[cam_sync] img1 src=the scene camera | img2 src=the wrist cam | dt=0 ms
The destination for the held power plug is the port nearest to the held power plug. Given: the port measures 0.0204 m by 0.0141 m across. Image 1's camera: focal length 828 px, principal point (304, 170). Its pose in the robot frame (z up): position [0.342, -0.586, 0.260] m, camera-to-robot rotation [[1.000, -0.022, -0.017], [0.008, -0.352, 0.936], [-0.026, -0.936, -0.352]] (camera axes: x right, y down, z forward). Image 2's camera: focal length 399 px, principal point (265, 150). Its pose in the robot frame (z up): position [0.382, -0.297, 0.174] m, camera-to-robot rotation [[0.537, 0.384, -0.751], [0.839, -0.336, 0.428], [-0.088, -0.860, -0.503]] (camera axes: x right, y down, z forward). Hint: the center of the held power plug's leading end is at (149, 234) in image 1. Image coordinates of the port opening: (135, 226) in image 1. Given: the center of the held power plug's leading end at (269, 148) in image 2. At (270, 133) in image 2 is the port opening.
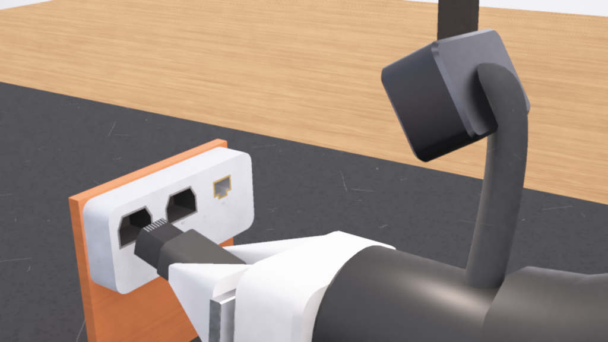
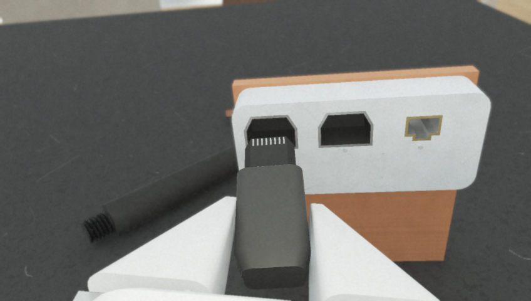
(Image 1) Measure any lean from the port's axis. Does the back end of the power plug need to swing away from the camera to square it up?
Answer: No
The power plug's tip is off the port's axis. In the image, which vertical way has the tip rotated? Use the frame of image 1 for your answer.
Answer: Up
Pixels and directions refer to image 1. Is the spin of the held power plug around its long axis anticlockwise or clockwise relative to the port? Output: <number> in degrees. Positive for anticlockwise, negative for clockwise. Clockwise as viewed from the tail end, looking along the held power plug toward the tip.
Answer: -0.3
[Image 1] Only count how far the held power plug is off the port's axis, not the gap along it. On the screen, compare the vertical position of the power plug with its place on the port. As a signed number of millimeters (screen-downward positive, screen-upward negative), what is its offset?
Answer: +2 mm
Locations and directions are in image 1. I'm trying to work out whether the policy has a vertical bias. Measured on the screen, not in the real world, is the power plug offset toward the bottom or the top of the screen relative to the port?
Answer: Bottom
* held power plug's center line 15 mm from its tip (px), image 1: (173, 249)
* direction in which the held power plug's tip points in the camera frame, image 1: [-0.80, -0.45, 0.39]
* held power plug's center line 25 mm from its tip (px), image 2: (271, 200)
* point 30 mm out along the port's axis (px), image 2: (266, 172)
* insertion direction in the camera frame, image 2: [0.07, -0.51, 0.86]
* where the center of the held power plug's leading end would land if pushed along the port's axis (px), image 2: (271, 137)
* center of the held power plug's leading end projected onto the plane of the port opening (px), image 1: (135, 229)
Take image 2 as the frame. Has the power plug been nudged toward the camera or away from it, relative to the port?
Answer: Away from it
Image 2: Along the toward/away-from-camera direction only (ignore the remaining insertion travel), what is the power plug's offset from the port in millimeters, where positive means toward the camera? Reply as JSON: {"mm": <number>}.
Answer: {"mm": -2}
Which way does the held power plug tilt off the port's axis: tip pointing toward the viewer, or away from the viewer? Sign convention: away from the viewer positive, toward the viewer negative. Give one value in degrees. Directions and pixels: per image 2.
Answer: -16.8
